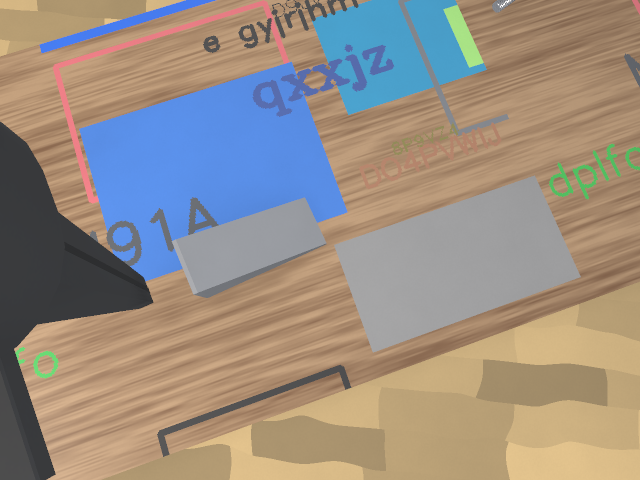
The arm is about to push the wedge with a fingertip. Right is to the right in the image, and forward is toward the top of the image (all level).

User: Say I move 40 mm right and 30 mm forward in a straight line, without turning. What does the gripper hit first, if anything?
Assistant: The wedge
